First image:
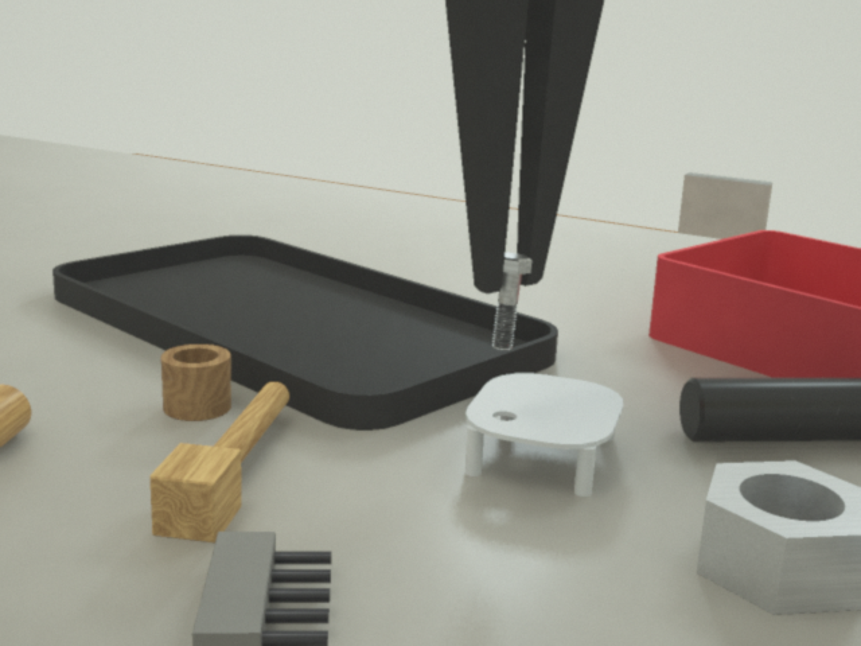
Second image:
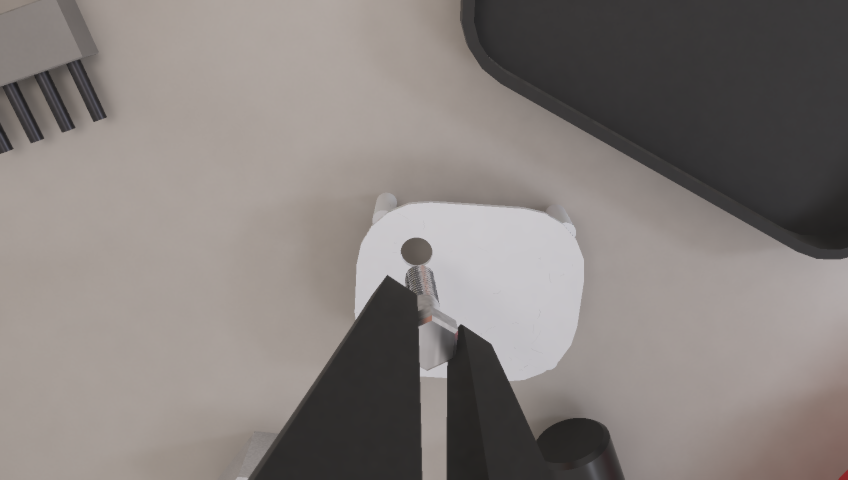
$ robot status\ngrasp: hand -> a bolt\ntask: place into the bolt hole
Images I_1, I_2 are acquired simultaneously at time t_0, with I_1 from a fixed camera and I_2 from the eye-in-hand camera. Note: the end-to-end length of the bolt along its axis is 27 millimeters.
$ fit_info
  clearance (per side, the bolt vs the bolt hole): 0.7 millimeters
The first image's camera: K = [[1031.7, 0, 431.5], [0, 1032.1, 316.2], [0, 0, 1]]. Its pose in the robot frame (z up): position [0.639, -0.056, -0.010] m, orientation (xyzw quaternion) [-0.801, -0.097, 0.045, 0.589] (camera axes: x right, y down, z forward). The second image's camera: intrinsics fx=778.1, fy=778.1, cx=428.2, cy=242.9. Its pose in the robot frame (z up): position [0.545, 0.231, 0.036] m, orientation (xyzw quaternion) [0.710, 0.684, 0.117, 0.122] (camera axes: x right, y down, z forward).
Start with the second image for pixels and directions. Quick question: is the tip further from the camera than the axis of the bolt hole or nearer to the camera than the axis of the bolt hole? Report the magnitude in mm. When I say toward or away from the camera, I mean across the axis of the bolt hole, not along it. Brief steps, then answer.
The second image: tip at (419, 277), bolt hole at (416, 252)
The first image: tip at (501, 347), bolt hole at (504, 415)
Let g be the gap along the axis, d the offset away from the second image's camera, and s the offset to the right in the second image
s ≈ 0.8 mm
In the second image it looks 5.0 mm out along the axis: 0.35 g + 0.94 d - 0.01 s = 5.0
In the first image it looks 19.8 mm out along the axis: 0.92 g - 0.07 d + 0.38 s = 19.8
Solving: g = 21.0 mm, d = -2.5 mm
Answer: Nearer, 2.5 mm
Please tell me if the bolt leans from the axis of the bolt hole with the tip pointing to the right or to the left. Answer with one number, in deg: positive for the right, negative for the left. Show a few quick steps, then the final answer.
Tip at (419, 277)
20 mm back along its center line: (426, 325)
If it were straight, that would be at (418, 320)
The difference has a component of 8.7 px to the right
At about 5.65 px/mm, that's 8.7 / 5.65 = 1.5 mm
Its back end leans asin(1.5 / 20) = 4° that way, so its tip points to the left
Answer: -4
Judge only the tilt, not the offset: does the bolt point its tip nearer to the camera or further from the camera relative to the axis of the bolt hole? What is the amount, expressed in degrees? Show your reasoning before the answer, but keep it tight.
If it were straight, the bolt would be seen about 22° from end-on
It's seen about 25° from end-on
Its back end leans 25 - 22 = 3° further from the camera, so its tip points nearer to the camera
Answer: Nearer, 3°
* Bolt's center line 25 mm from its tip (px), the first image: (512, 263)
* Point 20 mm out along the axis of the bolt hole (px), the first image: (509, 352)
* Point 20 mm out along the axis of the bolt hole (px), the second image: (415, 286)
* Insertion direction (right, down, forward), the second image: [0.00, -0.33, 0.94]
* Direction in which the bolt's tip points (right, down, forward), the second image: [-0.08, -0.38, 0.92]
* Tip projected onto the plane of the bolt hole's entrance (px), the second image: (420, 242)
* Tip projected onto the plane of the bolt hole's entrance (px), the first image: (497, 413)
